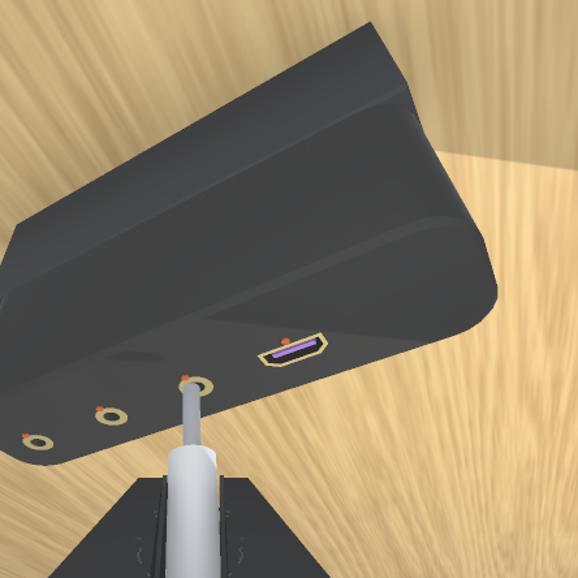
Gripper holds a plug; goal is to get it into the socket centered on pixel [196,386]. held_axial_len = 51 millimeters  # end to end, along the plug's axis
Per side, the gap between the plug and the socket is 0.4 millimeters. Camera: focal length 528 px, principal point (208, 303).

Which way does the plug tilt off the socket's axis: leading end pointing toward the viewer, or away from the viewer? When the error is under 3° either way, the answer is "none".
none
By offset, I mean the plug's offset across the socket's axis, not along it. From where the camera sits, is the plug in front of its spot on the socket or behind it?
in front
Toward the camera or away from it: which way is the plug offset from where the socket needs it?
Toward
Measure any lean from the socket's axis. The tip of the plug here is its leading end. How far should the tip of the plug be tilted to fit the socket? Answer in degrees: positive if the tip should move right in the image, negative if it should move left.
+2°
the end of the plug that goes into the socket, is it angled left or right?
left
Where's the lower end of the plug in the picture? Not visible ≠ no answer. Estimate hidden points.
(191, 385)
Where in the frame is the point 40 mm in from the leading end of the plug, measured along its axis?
(193, 565)
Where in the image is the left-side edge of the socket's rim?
(187, 386)
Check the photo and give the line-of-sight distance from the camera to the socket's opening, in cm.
14.1 cm
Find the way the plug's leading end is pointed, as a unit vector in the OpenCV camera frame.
[-0.03, -0.74, 0.67]
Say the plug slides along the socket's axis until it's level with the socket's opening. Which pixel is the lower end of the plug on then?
(191, 361)
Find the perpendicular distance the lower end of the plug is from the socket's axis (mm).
11.2 mm
